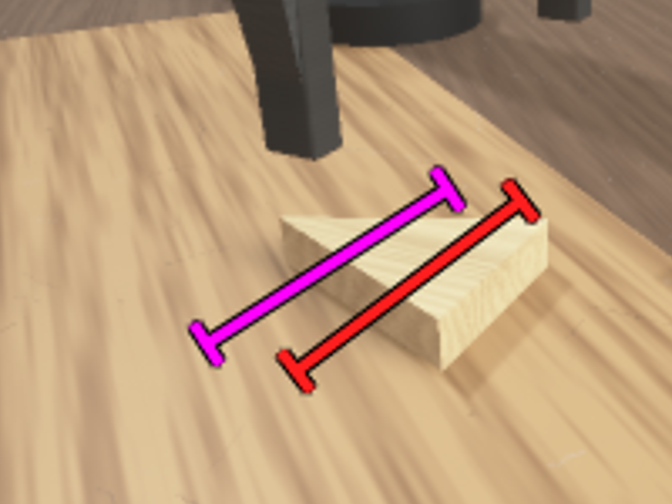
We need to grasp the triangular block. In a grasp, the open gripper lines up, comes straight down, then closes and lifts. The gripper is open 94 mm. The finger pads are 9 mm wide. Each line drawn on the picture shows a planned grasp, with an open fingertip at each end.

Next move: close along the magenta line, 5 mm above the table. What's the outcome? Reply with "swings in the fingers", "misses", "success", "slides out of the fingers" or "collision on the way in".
success
